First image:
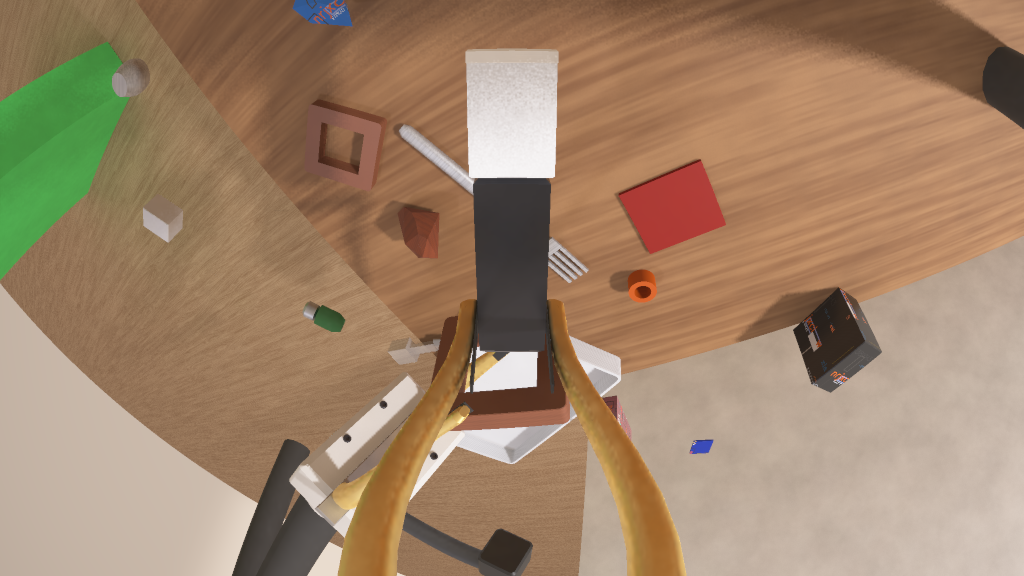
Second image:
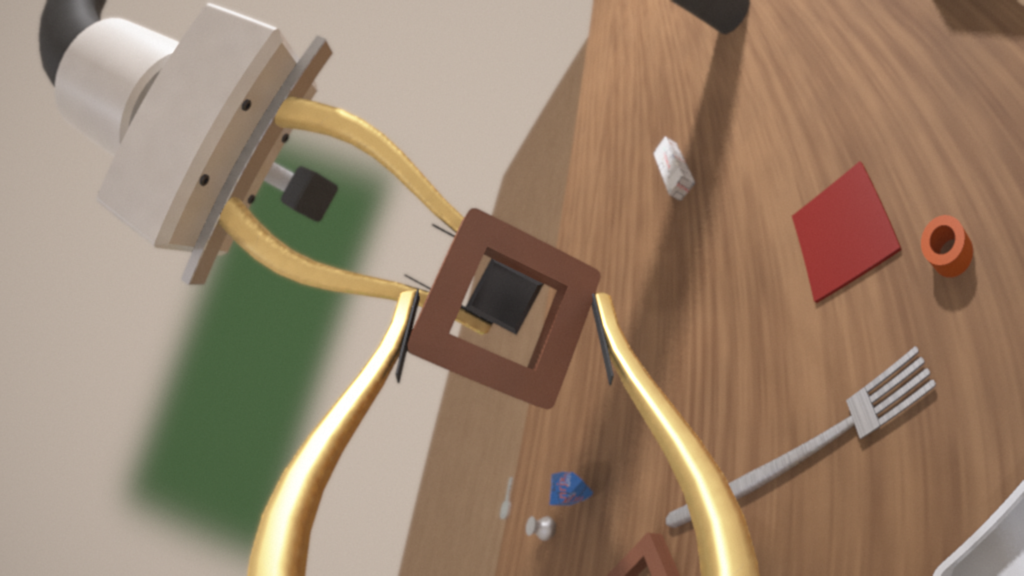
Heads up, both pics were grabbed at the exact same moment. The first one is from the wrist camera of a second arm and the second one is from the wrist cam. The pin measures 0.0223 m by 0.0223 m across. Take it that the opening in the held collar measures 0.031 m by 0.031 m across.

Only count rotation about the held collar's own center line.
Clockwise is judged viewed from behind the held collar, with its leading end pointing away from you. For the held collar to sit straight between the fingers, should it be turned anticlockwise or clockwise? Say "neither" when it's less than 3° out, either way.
anticlockwise

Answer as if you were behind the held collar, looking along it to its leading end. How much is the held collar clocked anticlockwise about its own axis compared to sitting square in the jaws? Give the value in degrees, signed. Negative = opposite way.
-22

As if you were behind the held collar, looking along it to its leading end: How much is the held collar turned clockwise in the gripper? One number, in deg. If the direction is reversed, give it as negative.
22

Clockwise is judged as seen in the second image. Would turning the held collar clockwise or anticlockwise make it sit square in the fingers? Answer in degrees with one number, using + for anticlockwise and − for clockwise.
22
